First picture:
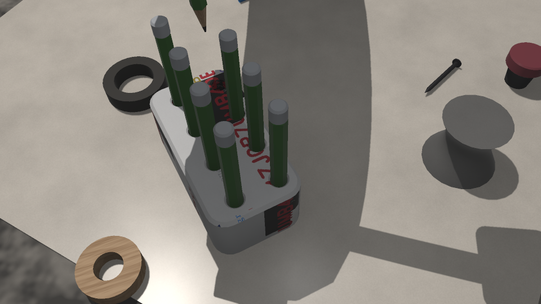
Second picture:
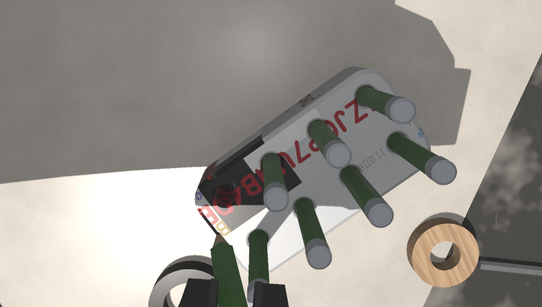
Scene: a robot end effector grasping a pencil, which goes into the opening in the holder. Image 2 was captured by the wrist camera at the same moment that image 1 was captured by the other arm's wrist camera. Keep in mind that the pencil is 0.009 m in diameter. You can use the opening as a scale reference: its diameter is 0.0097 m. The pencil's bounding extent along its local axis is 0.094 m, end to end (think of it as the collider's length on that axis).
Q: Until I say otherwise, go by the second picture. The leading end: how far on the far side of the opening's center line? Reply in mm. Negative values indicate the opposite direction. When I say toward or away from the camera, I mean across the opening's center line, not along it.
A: +3
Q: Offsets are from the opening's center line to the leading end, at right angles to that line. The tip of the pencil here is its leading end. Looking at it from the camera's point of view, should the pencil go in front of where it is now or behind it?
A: front
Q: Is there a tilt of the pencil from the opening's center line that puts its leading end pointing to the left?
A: Yes
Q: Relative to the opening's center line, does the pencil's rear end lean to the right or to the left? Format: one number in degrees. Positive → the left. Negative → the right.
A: -8
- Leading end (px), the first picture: (205, 31)
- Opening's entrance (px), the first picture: (218, 84)
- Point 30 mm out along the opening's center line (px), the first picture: (213, 48)
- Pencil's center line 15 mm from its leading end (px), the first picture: (200, 12)
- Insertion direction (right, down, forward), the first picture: [0.02, 0.57, 0.82]
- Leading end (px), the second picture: (218, 233)
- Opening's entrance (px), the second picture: (224, 196)
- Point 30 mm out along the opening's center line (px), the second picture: (220, 216)
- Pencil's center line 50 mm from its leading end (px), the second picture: (229, 291)
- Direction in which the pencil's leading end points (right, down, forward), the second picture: [-0.16, -0.19, 0.97]
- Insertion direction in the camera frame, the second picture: [-0.03, -0.18, 0.98]
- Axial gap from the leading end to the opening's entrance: 42 mm
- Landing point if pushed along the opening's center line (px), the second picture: (224, 202)
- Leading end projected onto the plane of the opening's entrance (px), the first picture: (213, 83)
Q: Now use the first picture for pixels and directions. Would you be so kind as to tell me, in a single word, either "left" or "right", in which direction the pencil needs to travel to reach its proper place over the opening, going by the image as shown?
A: right
